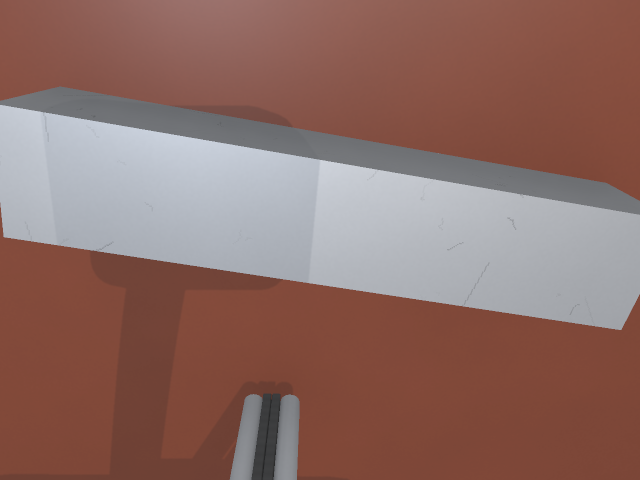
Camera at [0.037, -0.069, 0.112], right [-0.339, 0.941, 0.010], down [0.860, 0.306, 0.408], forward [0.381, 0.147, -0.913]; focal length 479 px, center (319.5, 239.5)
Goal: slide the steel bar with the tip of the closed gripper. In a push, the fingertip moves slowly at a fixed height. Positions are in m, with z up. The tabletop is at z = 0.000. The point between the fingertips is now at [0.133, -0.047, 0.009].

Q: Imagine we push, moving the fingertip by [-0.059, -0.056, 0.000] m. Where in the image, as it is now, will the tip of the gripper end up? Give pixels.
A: [103, 140]

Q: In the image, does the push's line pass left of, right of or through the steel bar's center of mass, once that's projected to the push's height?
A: Left of it

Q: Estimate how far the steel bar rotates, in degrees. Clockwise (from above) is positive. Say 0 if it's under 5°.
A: 17

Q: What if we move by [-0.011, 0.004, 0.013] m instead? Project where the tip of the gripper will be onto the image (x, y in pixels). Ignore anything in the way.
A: [297, 417]

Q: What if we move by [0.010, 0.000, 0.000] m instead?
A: [261, 433]
